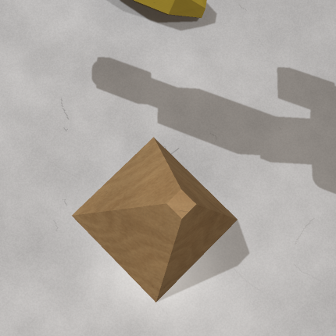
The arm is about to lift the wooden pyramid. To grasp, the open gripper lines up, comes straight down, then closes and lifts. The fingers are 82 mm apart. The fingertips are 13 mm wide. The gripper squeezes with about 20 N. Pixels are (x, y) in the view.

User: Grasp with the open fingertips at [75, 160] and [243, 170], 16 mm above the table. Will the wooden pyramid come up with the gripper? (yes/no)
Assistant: no
